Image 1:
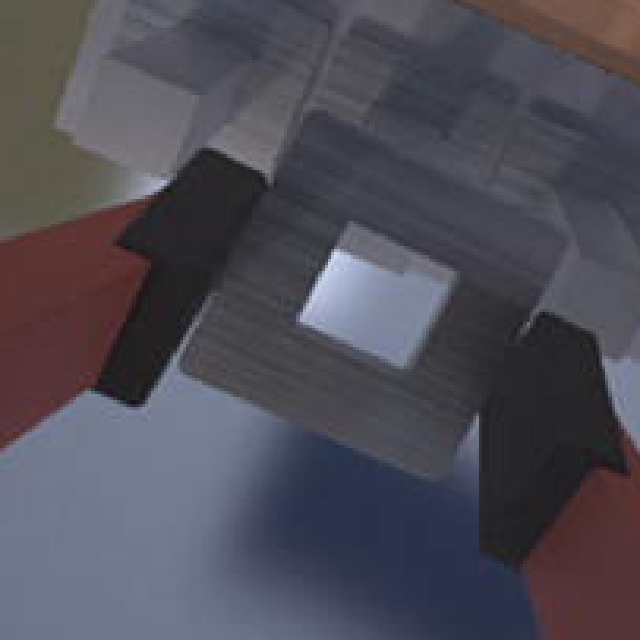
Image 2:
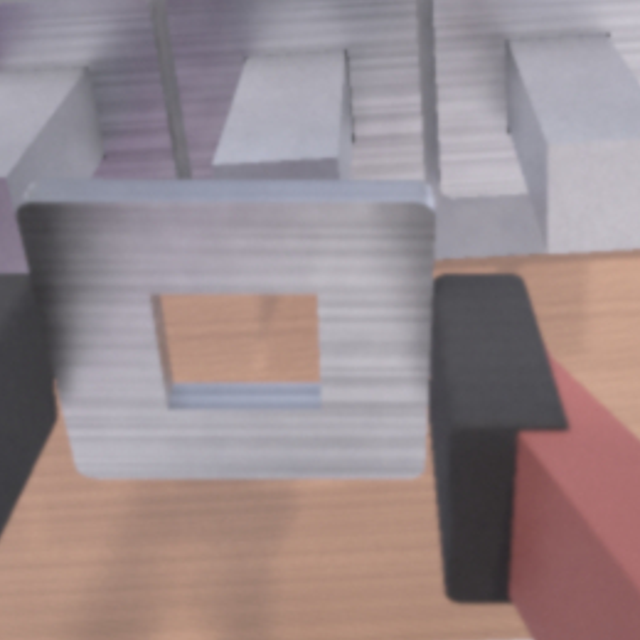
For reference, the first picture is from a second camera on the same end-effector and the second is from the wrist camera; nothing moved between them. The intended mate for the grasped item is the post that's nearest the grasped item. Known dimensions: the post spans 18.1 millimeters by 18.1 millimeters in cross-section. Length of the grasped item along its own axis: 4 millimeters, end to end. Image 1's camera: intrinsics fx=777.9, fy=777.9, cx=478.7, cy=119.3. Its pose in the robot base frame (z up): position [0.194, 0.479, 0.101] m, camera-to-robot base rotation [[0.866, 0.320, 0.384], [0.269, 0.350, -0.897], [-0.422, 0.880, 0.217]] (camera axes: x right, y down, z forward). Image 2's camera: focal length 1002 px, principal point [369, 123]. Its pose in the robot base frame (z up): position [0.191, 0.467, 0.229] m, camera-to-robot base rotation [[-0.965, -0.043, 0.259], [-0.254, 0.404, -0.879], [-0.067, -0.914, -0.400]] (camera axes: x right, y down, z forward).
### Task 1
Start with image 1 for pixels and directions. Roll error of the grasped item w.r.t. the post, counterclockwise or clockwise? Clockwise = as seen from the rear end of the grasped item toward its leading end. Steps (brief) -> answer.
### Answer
Across its leading end, its midline runs from [246, 230] to [502, 350]
Matched to the post, that would run from [242, 239] to [506, 342]
So it's rolled about 4° clockwise
Final answer: Clockwise

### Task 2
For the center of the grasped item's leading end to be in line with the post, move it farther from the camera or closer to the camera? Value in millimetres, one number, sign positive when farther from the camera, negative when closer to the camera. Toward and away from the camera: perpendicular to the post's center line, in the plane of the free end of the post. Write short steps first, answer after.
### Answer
Image 1: leading end at [377, 292], post at [378, 219]
Image 2: leading end at [243, 328], post at [281, 216]
Let g be the gap along the axis, d the offset away from image 1's camera, and s the offset to the right in image 1
s ≈ 2.3 mm
In image 1 it looks 11.2 mm out along the axis: 0.39 g + 0.92 d - 0.02 s = 11.2
In image 2 it looks 14.1 mm out along the axis: 0.49 g - 0.78 d + 0.39 s = 14.1
Solving: g = 27.7 mm, d = 0.5 mm
Final answer: -0.5

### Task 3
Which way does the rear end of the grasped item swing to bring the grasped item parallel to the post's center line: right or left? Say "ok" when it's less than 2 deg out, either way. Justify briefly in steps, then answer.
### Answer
Leading end at [377, 292]
10 mm back along its center line: [377, 316]
If it were straight, that would be at [372, 325]
The difference has a component of 3.2 px right
At about 6.9 px/mm, that's 3.2 / 6.9 = 0.5 mm
Its rear end leans asin(0.5 / 10) = 3° that way, so its leading end points left
Final answer: Left

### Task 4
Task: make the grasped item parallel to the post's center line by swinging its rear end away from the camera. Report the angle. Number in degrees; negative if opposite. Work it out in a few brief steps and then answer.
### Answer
If it were straight, the grasped item would be seen about 28° from end-on
It's seen about 20° from end-on
Its rear end leans 28 - 20 = 8° closer to the camera, so its leading end points farther from the camera
Final answer: 8

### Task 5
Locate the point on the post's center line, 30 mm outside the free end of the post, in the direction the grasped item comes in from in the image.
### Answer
[362, 293]

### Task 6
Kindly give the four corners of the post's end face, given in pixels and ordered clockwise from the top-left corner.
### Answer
[353, 160], [441, 197], [403, 276], [316, 242]

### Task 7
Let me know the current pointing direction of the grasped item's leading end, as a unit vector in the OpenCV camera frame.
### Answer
[-0.12, -0.12, 0.99]

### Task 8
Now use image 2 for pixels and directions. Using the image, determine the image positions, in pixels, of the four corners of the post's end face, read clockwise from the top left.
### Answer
[211, 164], [337, 157], [347, 265], [227, 272]

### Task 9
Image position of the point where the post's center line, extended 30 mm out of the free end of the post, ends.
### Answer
[260, 338]

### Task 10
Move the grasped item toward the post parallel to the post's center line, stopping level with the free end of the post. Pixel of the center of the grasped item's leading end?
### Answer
[265, 217]

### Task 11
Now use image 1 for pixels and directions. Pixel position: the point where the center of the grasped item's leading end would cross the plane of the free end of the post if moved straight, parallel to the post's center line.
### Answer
[390, 224]
